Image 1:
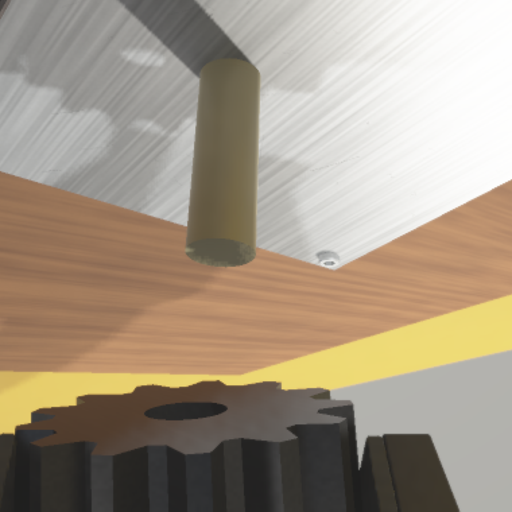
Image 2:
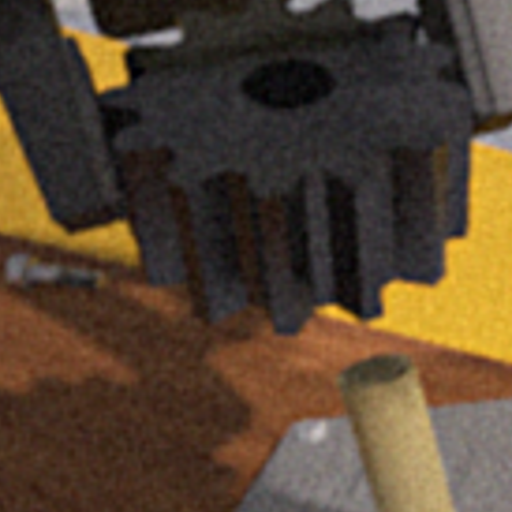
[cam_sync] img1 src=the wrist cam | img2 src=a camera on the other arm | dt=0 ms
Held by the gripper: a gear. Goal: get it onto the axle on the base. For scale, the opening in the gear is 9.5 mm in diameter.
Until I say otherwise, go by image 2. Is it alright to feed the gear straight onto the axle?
Not yet. Tilt the gear's back end 9° left and 23° to the far side, pivoting on its leading end. Shift the gear 3.1 mm right and 1.6 mm to the near side. Then slide it straight on.
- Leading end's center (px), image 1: [185, 410]
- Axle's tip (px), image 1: [220, 253]
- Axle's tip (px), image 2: [374, 370]
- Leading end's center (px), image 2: [301, 217]
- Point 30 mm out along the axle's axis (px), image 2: [303, 123]
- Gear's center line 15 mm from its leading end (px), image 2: [290, 102]
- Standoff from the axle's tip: 19.6 mm
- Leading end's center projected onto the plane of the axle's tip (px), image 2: [348, 373]
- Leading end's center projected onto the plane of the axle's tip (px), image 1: [198, 245]
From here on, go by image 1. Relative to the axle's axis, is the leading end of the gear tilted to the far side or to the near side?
Near side
